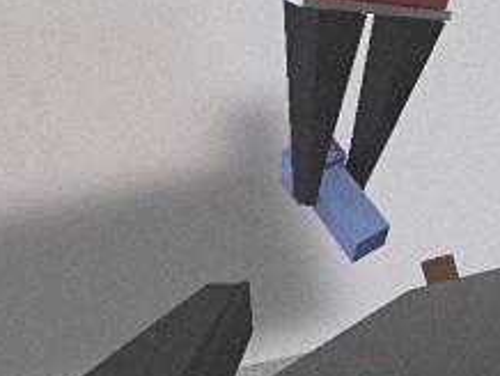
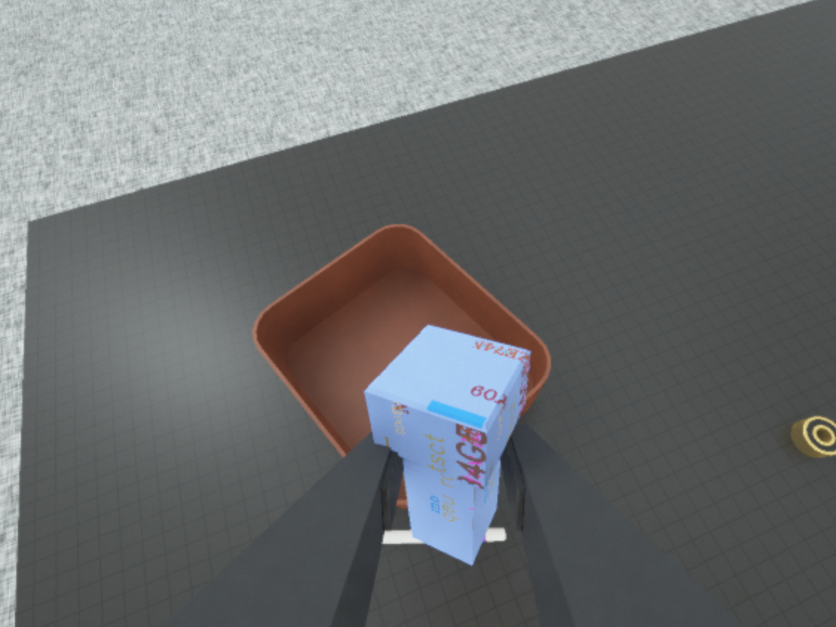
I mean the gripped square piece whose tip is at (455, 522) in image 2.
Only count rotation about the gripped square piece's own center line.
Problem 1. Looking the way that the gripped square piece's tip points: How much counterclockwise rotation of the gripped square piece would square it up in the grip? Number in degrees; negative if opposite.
26
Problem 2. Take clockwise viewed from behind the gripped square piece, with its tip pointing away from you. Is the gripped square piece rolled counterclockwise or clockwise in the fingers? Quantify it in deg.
26° clockwise
